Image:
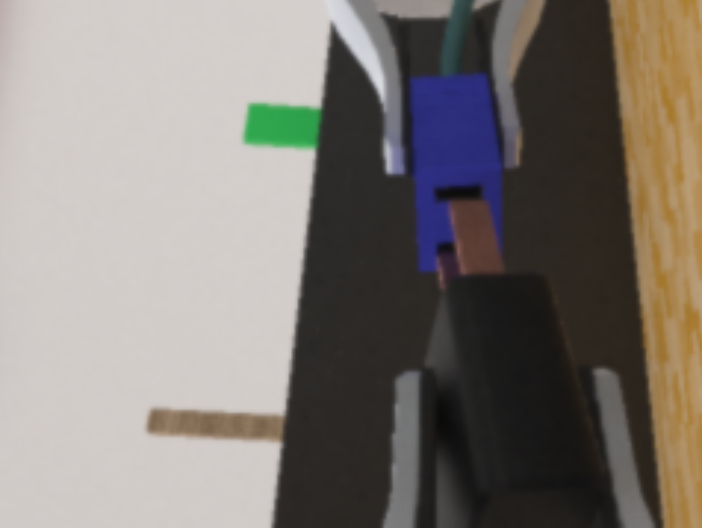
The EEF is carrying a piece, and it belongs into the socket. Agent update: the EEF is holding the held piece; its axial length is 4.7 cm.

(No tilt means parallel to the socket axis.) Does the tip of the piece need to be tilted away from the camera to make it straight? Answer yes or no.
yes
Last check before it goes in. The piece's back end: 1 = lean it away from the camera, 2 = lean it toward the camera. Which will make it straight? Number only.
2
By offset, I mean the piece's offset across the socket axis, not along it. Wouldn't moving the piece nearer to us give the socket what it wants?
No
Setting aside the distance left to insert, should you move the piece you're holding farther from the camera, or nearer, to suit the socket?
Farther
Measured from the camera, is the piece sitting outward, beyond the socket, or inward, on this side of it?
Inward
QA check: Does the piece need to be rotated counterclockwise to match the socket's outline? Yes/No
Yes
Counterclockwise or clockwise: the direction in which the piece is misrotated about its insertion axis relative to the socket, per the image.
clockwise
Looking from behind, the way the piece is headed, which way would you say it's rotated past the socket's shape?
Clockwise.
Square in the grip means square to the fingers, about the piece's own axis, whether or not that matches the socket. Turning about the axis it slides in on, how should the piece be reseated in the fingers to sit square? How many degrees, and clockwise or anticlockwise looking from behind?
11 degrees anticlockwise
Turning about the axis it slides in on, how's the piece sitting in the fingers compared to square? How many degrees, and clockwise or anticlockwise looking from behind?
11 degrees clockwise
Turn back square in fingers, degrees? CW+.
-11°
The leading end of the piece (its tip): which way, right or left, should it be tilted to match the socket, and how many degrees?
Right, 5°
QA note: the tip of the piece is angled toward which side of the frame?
Left
